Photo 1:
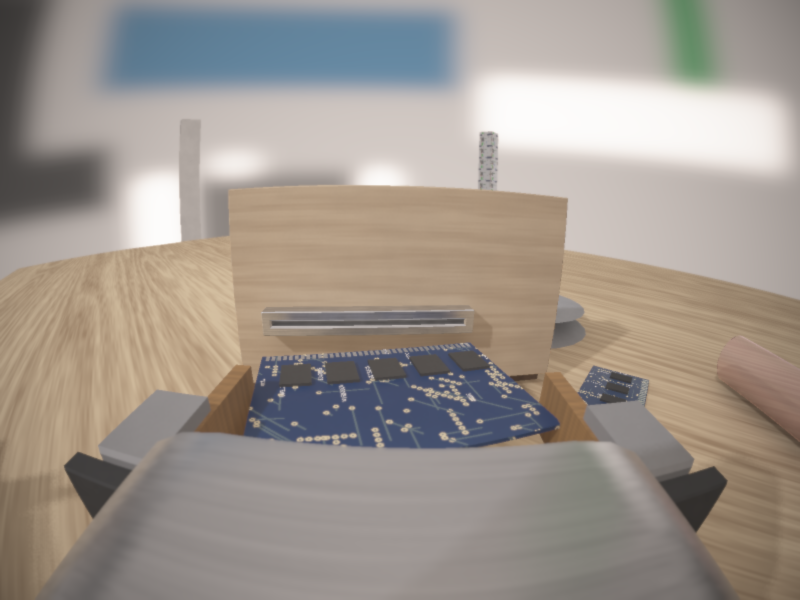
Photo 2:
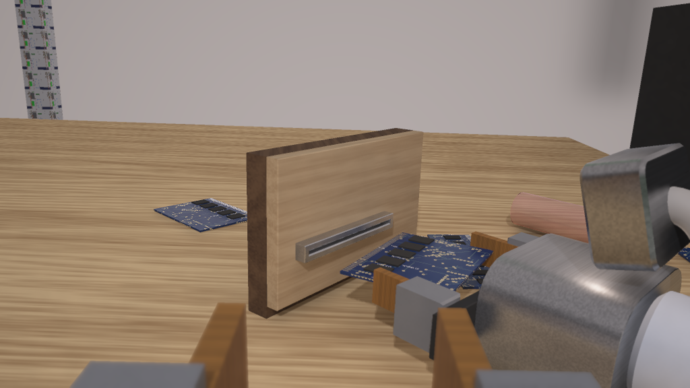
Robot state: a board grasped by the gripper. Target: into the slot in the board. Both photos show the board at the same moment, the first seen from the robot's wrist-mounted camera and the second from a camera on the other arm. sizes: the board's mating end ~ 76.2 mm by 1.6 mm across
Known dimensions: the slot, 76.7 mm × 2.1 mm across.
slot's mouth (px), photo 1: (368, 323)
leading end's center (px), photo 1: (370, 352)
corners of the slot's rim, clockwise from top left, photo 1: (274, 321), (461, 319), (461, 324), (274, 326)
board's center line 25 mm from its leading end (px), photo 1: (385, 385)
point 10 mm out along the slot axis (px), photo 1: (369, 332)
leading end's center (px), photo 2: (374, 250)
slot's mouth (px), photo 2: (353, 235)
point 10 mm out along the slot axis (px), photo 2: (367, 239)
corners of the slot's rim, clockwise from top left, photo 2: (311, 250), (389, 220), (388, 223), (311, 254)
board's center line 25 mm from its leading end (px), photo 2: (413, 259)
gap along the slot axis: 15.1 mm
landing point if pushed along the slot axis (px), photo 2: (353, 244)
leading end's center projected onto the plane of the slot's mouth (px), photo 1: (369, 336)
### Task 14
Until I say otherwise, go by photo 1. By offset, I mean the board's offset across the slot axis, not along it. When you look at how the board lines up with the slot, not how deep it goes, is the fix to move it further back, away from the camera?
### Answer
No
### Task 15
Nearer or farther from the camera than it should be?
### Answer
farther
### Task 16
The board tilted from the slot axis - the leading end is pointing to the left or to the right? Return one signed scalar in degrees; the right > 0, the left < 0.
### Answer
-7.8
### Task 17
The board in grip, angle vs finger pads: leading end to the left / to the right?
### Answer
left
